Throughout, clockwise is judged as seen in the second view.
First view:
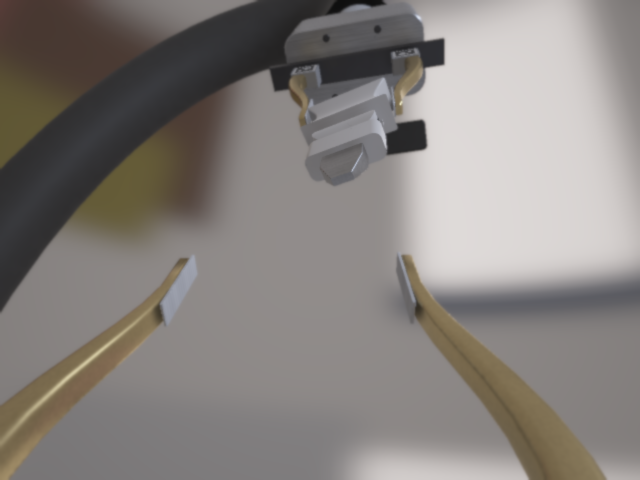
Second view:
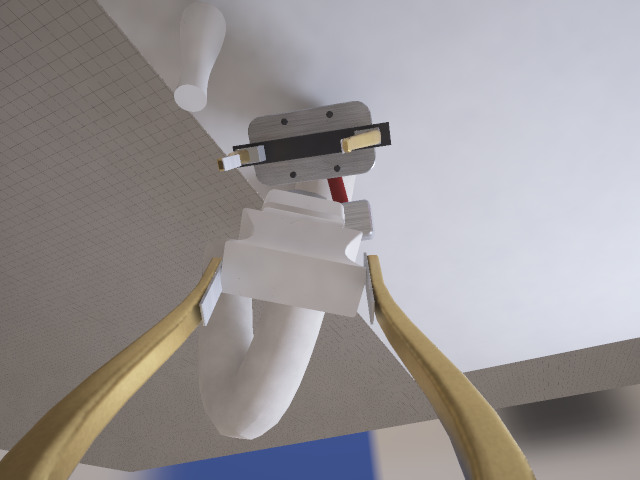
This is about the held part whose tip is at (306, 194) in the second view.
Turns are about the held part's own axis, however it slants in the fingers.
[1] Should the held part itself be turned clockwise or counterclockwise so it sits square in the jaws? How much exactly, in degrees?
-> Counterclockwise, 13 degrees
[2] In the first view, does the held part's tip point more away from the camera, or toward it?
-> Toward
